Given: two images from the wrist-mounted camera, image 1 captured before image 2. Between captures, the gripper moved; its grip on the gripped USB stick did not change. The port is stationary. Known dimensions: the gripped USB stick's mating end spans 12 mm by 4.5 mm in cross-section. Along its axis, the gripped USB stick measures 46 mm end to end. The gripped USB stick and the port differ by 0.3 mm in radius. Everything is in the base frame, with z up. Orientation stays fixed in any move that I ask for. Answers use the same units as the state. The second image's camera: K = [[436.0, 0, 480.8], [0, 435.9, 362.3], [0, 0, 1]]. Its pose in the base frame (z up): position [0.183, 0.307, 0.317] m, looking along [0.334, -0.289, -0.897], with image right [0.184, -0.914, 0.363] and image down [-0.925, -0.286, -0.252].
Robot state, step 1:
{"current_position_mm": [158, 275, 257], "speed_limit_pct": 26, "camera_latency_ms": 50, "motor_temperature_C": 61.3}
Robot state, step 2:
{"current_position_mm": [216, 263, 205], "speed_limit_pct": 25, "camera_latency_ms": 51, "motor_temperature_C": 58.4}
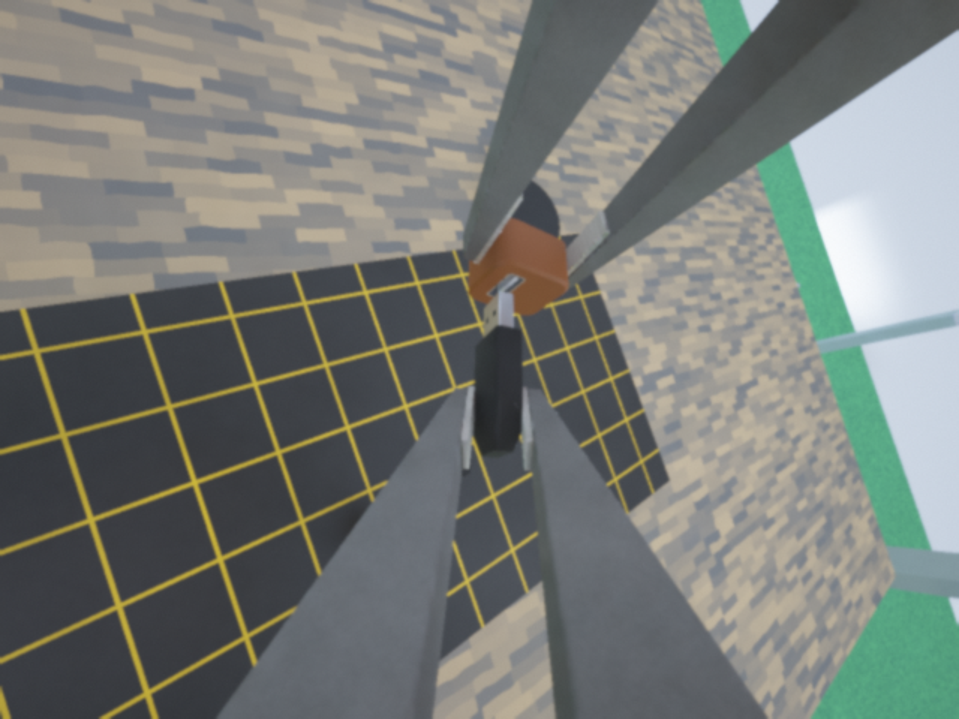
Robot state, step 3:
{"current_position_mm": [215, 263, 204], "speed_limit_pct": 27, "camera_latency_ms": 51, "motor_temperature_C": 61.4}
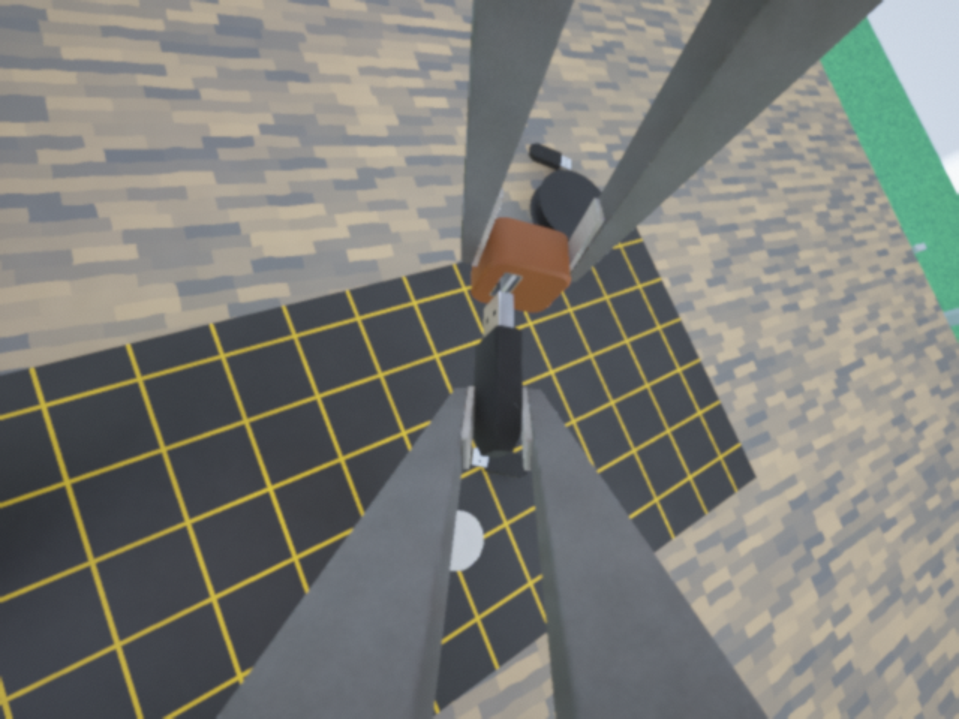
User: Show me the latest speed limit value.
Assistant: 27%

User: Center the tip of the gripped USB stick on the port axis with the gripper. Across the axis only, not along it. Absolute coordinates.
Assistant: [215, 261, 206]
